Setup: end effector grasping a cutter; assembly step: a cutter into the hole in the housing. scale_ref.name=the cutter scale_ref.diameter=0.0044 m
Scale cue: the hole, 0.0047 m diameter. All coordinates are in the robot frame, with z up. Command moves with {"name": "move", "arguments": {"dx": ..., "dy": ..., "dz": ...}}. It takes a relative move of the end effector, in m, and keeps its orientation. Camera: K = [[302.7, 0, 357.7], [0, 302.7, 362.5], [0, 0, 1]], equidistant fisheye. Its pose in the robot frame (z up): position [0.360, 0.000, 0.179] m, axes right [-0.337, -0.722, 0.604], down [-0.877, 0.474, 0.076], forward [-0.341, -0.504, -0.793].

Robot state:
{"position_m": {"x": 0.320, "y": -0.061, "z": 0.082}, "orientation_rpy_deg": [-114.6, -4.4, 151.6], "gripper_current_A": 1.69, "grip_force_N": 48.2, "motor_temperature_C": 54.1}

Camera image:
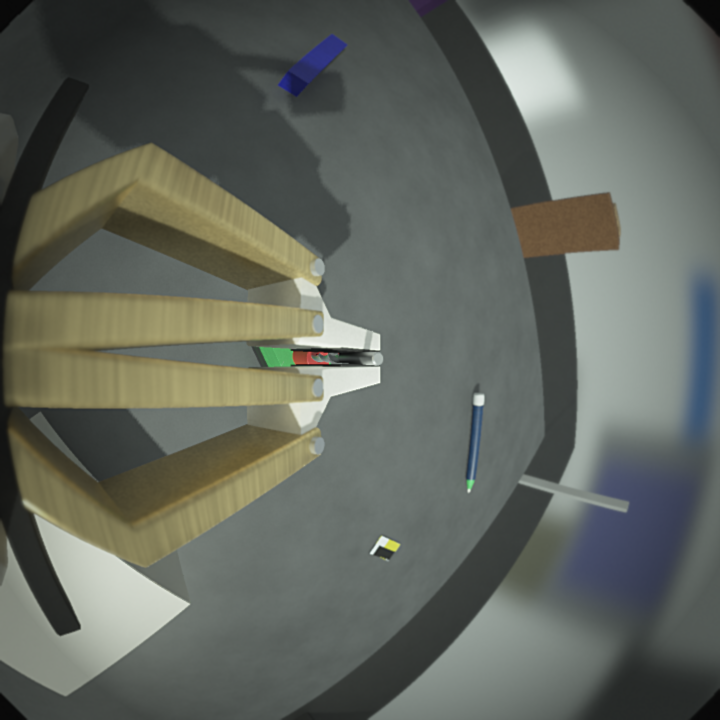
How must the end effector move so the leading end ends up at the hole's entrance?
{"name": "move", "arguments": {"dx": -0.002, "dy": -0.003, "dz": -0.001}}
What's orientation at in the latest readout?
[-114.6, -4.4, 151.6]
